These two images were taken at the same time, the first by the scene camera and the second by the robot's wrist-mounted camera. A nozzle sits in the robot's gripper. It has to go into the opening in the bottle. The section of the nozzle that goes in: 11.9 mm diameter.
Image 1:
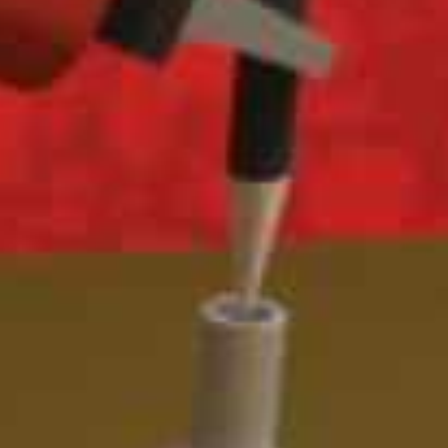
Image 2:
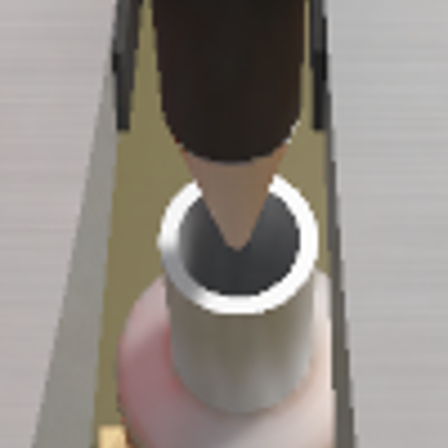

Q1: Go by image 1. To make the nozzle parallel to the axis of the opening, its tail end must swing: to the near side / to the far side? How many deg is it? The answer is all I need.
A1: 0 deg
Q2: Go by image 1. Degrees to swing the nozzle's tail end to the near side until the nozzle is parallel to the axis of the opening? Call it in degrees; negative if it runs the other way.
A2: 0
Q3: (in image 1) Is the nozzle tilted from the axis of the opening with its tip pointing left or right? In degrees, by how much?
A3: 0 deg
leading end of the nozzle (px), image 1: [243, 310]
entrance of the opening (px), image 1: [243, 312]
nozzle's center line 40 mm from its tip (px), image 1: [263, 106]
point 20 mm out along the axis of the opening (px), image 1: [253, 211]
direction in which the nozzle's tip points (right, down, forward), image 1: [-0.06, 0.95, 0.32]
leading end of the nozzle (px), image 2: [236, 237]
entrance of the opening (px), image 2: [238, 239]
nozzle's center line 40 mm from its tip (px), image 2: [229, 26]
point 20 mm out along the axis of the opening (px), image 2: [236, 145]
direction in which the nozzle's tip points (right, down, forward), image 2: [0.00, 0.58, 0.82]
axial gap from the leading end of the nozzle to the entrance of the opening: 0.2 mm
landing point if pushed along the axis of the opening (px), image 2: [236, 237]
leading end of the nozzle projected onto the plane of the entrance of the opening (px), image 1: [243, 311]
